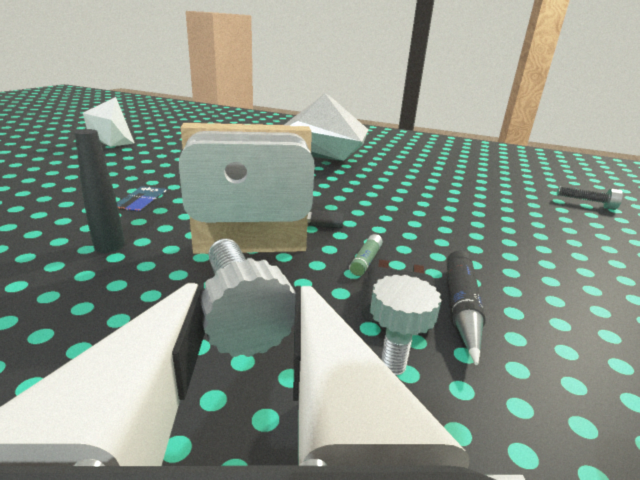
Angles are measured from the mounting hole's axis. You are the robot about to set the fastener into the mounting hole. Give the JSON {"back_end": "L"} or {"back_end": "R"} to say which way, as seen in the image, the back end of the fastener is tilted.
{"back_end": "R"}
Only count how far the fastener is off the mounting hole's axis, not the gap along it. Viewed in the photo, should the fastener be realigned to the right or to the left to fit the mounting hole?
Right
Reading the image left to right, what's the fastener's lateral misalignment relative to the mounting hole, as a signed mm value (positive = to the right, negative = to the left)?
-2.0 mm
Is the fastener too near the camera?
No
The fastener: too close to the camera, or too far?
Too far
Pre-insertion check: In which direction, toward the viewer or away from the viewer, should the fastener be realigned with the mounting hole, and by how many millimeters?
Toward the viewer, 2.9 mm
